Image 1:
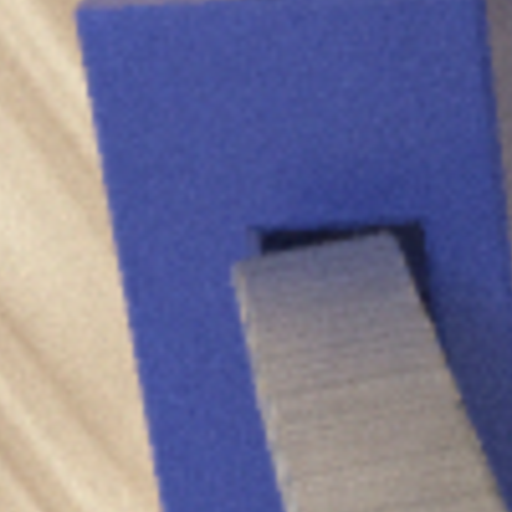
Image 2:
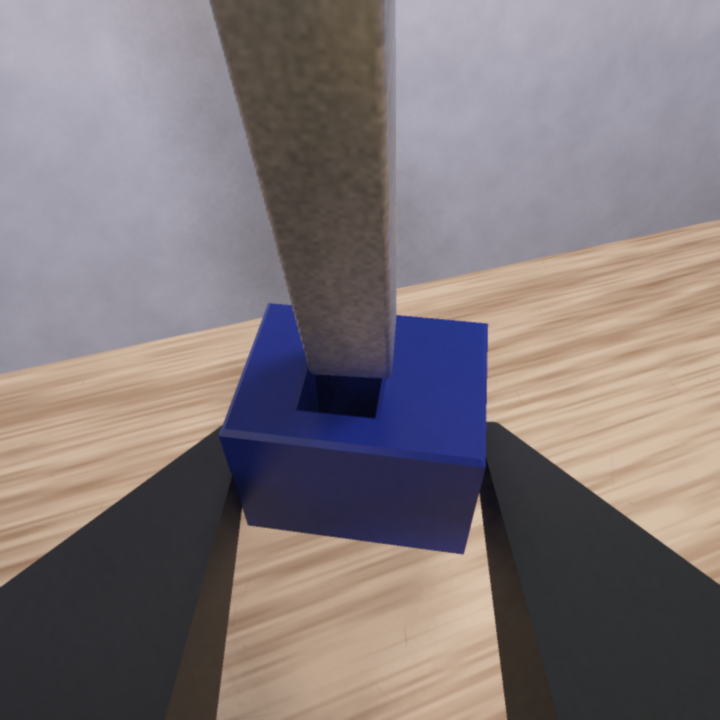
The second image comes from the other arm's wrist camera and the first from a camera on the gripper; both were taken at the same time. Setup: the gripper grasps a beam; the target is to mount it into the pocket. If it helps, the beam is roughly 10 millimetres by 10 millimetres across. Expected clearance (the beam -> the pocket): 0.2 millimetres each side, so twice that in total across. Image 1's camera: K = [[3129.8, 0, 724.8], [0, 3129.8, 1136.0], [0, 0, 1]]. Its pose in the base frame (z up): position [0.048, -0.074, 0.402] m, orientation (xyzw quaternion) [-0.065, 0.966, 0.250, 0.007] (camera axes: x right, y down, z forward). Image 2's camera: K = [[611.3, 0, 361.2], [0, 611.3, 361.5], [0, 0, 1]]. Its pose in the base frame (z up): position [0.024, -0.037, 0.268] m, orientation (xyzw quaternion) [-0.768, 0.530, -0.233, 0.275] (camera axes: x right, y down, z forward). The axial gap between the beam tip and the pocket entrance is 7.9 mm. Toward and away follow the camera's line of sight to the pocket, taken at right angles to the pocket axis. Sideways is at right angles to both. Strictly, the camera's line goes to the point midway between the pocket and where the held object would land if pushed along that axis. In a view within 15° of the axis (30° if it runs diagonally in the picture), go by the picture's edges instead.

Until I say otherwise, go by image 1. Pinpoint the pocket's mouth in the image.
(349, 312)

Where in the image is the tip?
(327, 327)

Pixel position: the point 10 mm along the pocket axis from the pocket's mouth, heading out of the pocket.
(328, 368)

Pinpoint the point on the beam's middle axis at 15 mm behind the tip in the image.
(355, 411)

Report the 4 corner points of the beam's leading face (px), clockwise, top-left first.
(229, 261), (395, 231), (423, 391), (262, 421)

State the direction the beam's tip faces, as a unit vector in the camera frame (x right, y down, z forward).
[-0.21, -0.53, 0.82]

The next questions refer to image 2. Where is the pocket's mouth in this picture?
(342, 380)

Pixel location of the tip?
(353, 340)

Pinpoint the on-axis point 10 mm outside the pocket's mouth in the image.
(338, 327)

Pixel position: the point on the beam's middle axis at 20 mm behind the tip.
(340, 232)

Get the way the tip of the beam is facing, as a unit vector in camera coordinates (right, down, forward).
[0.05, 0.48, 0.88]

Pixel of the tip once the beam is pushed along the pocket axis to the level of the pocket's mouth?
(355, 381)

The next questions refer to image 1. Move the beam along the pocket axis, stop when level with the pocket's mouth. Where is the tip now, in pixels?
(344, 285)

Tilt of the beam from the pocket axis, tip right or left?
left

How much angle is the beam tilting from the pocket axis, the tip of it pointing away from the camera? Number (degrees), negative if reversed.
6

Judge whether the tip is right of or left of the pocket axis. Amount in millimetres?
0.9 mm left

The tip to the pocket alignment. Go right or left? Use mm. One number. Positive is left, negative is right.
-0.9

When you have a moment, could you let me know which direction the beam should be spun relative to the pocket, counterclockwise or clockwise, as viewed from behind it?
Clockwise

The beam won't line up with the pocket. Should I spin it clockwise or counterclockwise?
Spin it 3° clockwise.

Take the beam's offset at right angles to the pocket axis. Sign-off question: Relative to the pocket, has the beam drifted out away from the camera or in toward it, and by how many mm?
In toward the camera, 1.5 mm

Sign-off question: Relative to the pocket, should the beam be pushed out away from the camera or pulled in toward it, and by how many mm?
Out away from the camera, 1.5 mm

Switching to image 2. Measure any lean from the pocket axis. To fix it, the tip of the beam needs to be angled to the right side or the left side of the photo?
It needs to be angled to the left side.

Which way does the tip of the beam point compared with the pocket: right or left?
Right
